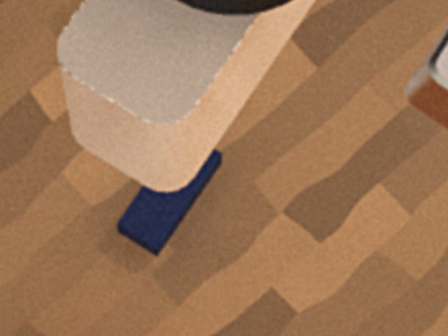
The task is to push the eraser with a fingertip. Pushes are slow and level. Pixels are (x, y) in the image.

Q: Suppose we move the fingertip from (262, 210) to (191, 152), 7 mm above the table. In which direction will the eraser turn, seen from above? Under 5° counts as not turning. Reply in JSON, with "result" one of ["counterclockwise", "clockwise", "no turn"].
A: {"result": "counterclockwise"}
